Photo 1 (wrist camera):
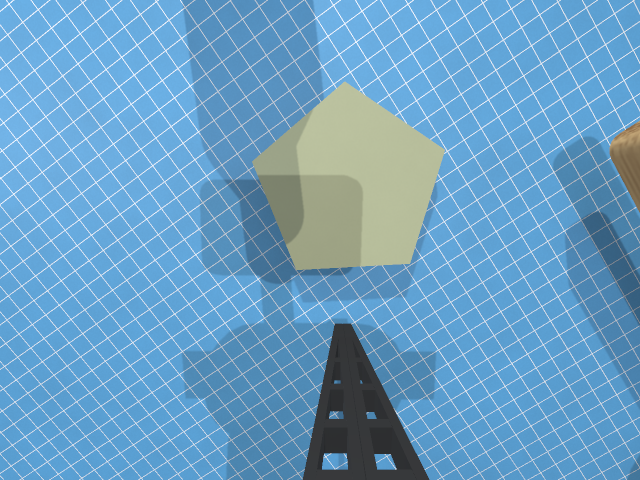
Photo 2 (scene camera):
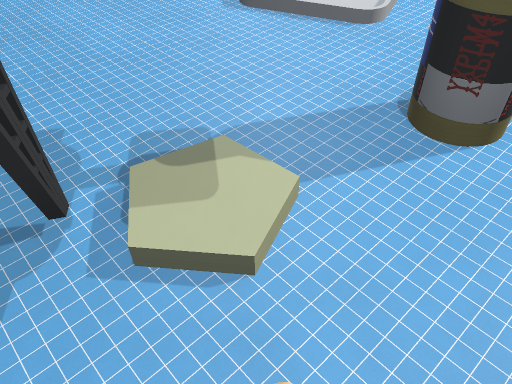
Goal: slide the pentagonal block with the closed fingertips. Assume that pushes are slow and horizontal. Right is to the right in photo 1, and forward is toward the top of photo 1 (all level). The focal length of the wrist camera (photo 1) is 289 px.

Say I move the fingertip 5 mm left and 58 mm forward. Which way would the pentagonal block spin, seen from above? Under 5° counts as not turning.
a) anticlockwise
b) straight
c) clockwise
c
